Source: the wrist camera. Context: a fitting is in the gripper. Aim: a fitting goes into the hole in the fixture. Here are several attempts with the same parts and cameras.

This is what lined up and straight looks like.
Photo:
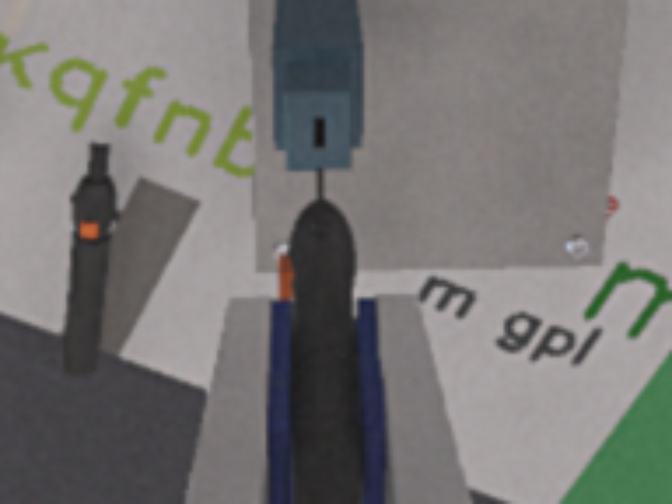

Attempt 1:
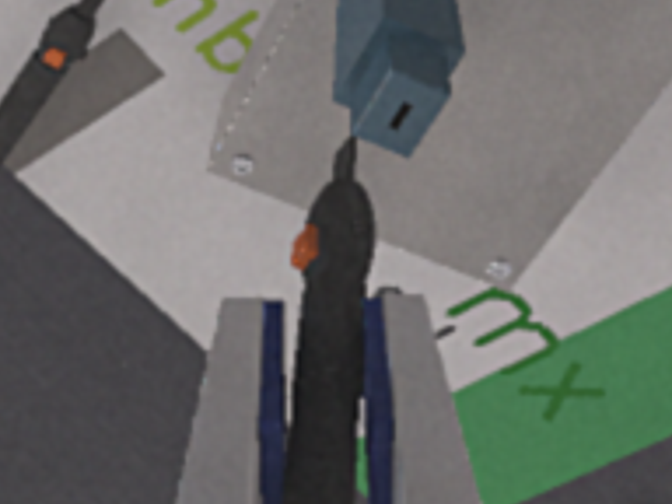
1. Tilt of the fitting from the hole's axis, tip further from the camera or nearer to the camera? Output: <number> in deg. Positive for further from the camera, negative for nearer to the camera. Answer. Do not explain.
-5

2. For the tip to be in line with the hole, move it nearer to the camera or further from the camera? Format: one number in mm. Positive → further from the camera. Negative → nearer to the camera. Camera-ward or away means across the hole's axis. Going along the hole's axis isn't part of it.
+4.5

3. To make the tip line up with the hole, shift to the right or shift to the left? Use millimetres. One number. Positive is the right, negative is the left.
+7.1

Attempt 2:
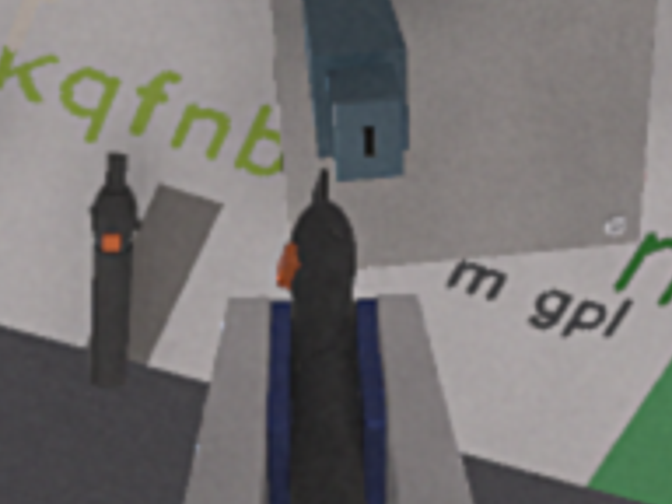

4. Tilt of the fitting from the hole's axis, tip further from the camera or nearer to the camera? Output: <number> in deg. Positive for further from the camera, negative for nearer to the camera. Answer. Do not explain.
+2

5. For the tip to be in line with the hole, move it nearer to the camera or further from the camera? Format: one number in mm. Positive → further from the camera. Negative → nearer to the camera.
-0.7

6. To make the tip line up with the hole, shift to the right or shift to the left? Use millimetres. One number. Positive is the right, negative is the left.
+7.1

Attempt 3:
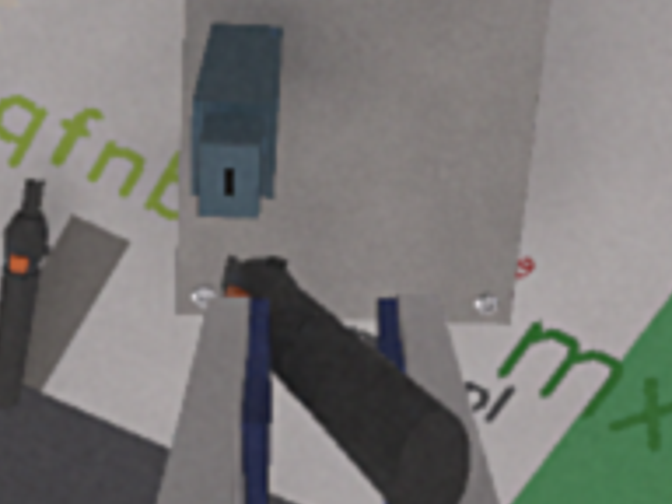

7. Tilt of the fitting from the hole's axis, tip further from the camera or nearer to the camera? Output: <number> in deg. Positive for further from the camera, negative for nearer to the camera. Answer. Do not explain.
+24

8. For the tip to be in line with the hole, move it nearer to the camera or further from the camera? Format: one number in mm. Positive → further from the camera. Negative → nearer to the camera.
-0.1

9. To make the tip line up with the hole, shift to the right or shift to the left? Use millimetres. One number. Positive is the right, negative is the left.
-1.3

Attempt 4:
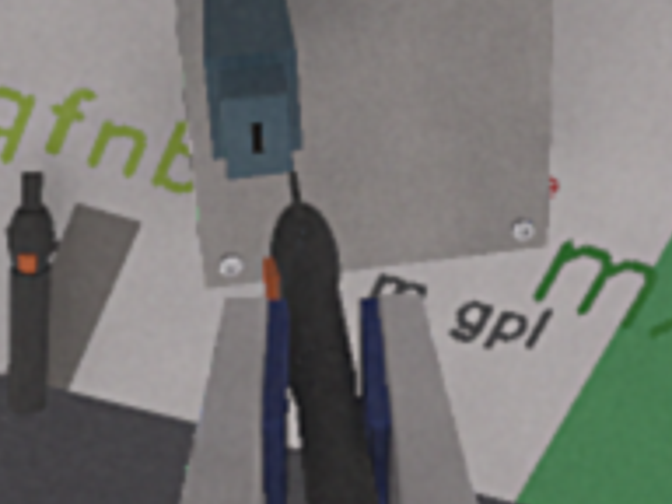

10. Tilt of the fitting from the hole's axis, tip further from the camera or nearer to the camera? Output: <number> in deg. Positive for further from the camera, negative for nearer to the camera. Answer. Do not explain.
0

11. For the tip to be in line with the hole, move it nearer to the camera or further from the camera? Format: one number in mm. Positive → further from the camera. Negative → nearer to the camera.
-1.2

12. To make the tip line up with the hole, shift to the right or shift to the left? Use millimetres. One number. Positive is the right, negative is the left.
-3.8

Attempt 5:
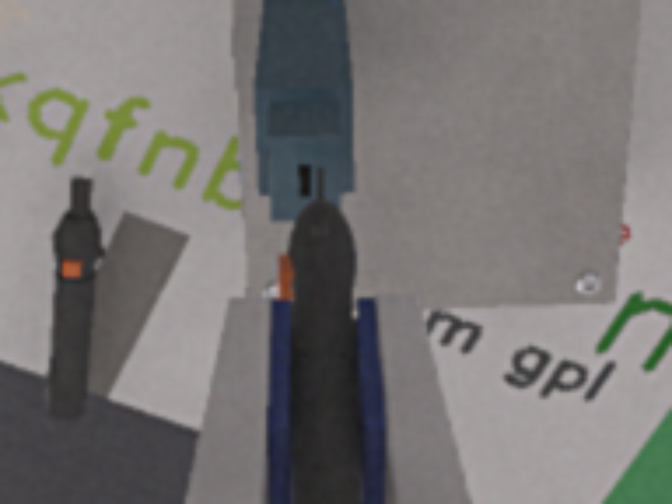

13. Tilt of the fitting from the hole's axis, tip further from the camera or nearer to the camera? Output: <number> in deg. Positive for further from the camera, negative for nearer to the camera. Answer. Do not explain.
0

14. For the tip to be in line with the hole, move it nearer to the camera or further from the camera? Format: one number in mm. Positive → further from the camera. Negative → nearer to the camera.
0.0

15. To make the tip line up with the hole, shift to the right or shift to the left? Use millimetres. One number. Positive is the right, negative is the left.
-1.9

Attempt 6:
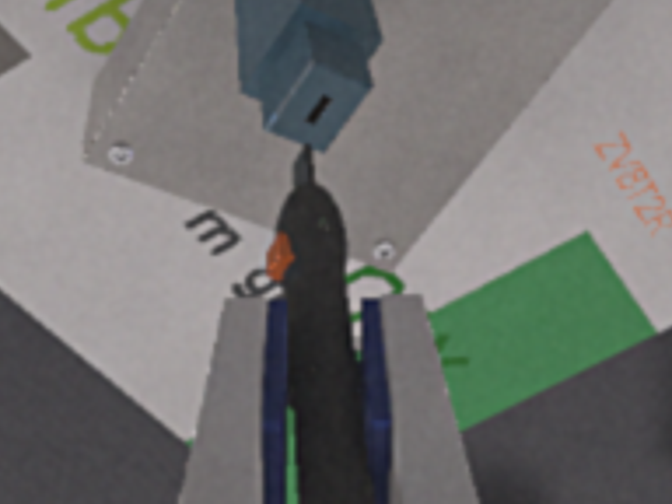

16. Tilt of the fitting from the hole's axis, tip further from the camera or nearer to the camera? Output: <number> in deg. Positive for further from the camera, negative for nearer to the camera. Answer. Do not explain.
+1

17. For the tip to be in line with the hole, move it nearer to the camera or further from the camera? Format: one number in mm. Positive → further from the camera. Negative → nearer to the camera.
-2.2

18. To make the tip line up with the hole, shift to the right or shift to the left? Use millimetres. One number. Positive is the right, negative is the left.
+3.0

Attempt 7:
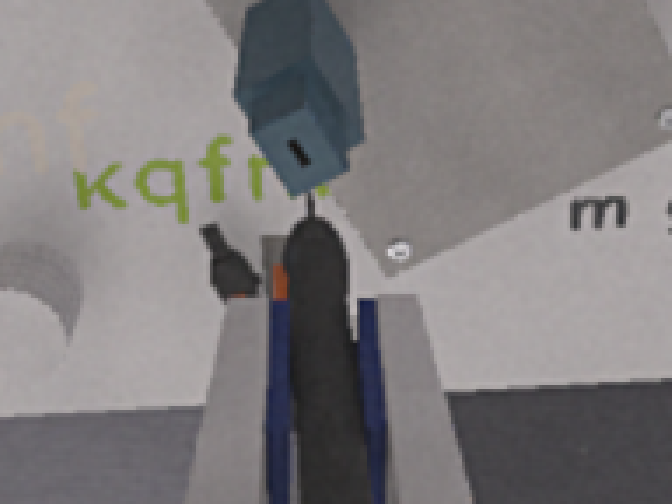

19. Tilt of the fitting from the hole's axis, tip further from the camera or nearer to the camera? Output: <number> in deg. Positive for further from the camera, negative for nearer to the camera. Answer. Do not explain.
+7

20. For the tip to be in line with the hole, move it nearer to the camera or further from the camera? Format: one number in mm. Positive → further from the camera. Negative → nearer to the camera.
-0.2

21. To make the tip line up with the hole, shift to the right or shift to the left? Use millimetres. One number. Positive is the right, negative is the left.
-1.4
